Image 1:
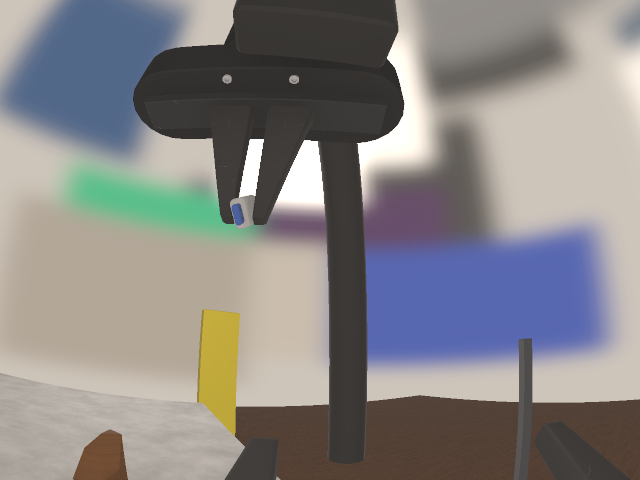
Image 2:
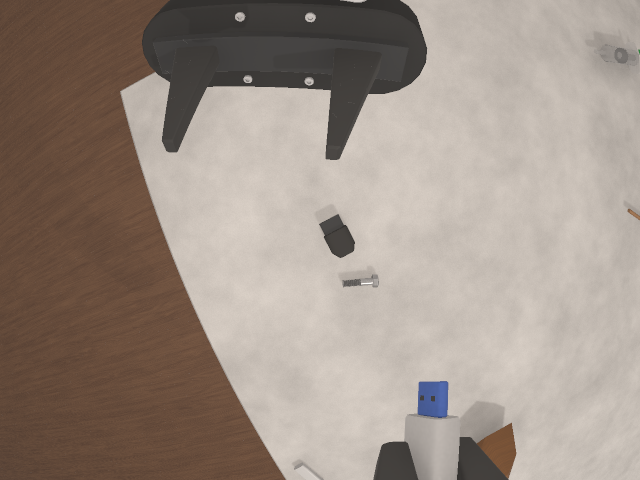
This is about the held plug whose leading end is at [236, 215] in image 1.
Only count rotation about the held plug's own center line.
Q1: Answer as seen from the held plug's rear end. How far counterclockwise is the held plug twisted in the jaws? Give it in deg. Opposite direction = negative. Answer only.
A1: -16
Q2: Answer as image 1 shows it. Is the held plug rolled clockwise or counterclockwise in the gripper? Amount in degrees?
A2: 16° counterclockwise
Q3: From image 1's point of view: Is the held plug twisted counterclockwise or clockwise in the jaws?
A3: counterclockwise
